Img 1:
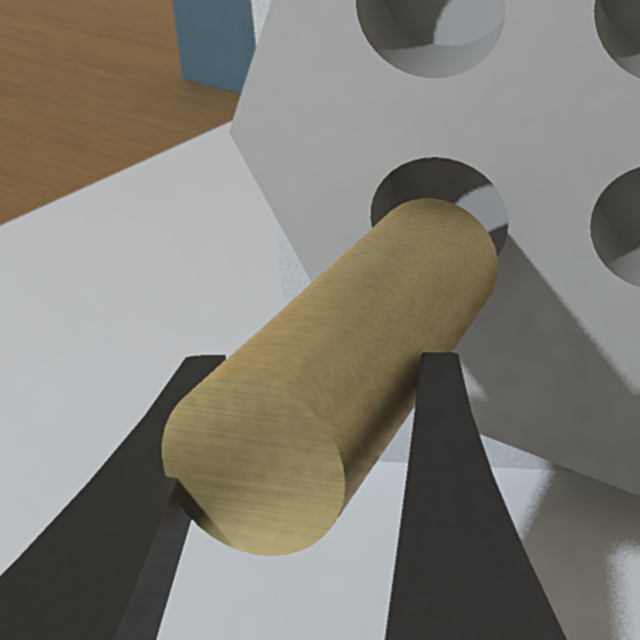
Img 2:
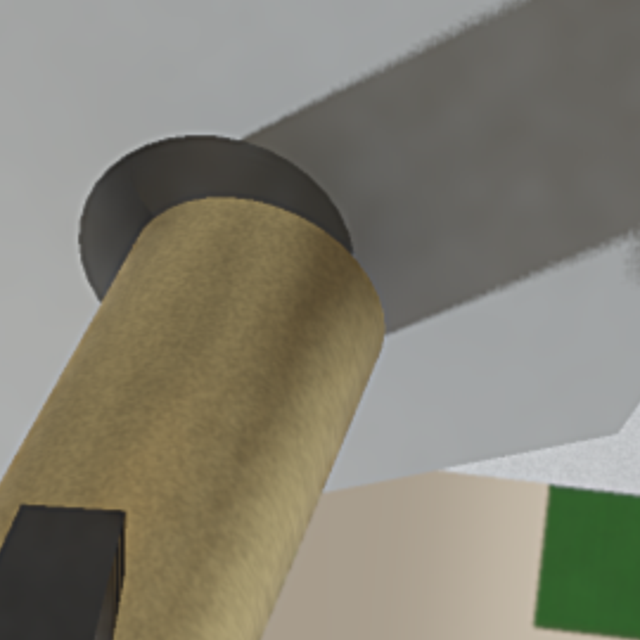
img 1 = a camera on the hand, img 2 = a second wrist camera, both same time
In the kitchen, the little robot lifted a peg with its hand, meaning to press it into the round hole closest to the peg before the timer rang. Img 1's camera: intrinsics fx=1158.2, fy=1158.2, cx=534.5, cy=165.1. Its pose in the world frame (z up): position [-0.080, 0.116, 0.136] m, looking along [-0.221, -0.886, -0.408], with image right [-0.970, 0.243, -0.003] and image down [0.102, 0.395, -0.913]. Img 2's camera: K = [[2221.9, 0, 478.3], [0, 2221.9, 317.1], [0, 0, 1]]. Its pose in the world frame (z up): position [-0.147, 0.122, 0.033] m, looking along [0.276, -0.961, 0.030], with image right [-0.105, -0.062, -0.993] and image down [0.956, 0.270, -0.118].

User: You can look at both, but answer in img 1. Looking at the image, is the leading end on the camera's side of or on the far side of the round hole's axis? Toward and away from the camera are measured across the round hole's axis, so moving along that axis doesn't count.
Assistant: far side
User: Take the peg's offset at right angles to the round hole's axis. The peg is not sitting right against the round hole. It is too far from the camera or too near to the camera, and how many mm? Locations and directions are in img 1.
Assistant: Too far from the camera, by 3.8 mm.
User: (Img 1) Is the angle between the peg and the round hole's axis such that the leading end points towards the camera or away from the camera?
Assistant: away
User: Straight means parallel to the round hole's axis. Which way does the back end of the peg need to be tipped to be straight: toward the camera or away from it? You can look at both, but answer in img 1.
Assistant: The back end needs to be tipped away from the camera.
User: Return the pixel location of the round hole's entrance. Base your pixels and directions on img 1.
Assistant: [439, 220]
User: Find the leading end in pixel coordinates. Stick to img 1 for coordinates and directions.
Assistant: [433, 261]
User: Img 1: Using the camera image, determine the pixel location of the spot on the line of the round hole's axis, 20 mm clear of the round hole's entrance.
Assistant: [415, 288]
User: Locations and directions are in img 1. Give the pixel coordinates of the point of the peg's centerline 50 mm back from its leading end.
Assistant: [291, 423]
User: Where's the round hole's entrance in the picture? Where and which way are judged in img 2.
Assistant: [216, 256]
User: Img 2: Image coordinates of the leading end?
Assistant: [256, 304]
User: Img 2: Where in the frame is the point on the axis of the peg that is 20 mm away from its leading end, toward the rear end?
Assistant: [160, 499]
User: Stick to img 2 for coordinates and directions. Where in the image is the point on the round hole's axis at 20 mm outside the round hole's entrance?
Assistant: [159, 417]
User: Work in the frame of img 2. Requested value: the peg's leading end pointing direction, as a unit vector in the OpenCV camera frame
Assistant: [0.24, -0.65, 0.72]
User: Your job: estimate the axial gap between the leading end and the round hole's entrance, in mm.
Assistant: 5.4 mm
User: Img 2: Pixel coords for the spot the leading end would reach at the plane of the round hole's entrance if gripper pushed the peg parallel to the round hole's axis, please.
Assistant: [268, 263]
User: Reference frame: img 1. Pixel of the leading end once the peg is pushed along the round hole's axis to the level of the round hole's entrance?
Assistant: [439, 244]
